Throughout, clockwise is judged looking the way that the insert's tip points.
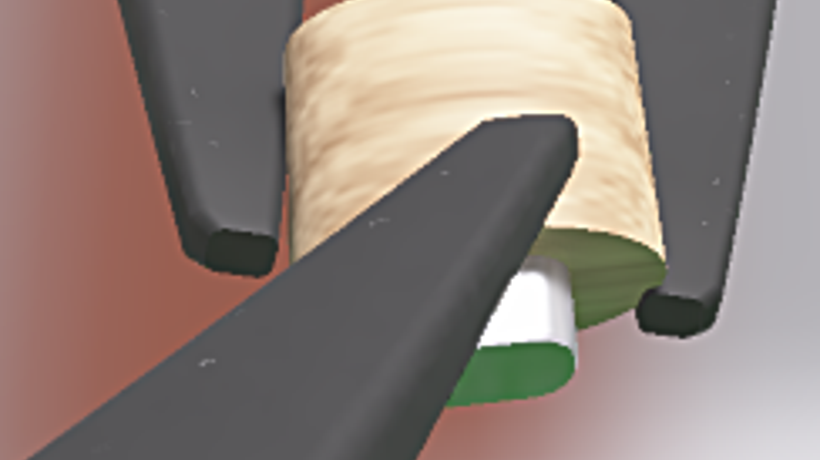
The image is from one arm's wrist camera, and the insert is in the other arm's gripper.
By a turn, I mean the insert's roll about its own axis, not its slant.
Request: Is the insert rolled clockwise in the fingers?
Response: yes
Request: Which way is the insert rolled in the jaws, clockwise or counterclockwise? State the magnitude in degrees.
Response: clockwise, 13°
